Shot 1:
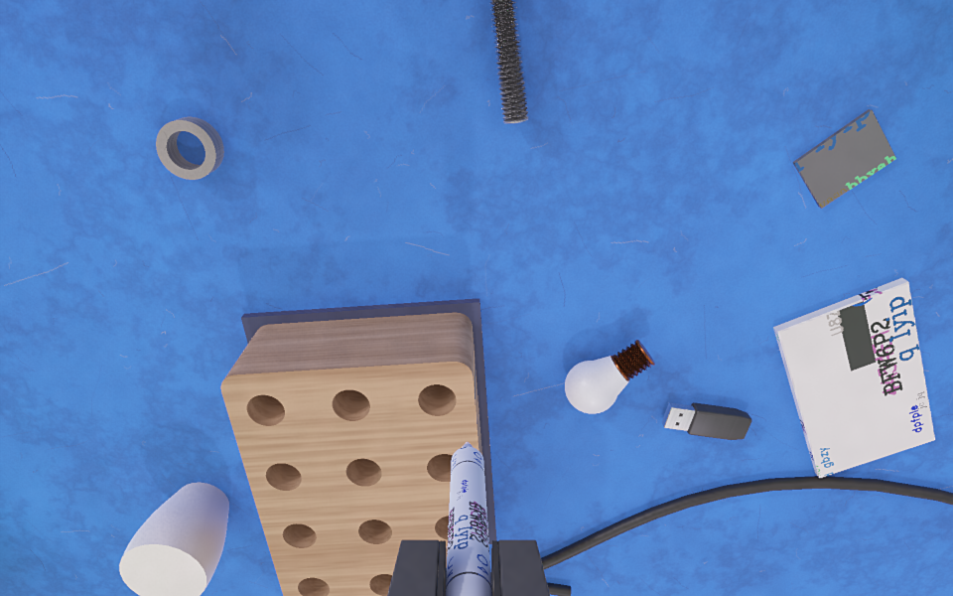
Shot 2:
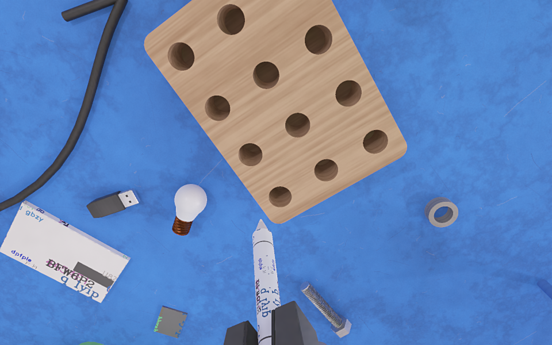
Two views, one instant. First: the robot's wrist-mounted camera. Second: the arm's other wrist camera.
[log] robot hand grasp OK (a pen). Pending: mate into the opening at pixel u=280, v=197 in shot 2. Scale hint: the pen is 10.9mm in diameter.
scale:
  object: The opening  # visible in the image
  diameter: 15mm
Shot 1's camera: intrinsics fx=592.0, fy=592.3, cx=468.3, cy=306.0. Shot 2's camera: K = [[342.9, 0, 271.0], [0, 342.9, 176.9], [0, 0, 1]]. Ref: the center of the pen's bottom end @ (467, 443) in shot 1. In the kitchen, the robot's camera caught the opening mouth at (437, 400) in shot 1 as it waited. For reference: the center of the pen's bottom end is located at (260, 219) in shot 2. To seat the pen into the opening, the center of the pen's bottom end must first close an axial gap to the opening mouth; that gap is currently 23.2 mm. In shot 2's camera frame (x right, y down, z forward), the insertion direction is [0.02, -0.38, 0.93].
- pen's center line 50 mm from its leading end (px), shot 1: (468, 525)
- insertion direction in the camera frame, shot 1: [0.00, -0.44, 0.90]
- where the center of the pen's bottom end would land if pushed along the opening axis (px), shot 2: (262, 202)
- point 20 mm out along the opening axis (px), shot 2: (280, 211)

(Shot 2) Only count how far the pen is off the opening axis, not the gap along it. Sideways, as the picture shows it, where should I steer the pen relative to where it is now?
Further right

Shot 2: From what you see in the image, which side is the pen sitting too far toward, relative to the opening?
The left

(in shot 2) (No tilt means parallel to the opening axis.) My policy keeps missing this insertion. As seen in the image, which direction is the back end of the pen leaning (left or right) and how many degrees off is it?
Right, 6 degrees

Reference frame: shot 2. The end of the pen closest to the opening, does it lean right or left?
It leans left.
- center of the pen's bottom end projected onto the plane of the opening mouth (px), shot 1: (467, 405)

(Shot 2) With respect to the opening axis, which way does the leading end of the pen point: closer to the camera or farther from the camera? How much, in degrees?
closer, 11°

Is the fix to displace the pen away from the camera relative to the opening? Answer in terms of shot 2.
No

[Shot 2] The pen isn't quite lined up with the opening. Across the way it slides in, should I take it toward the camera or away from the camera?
toward
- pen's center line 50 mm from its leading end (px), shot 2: (267, 289)

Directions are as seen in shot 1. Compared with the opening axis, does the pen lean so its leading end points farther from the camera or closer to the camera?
farther

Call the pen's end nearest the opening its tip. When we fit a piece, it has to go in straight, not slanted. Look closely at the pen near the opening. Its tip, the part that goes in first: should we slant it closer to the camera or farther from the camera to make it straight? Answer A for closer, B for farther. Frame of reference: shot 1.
A
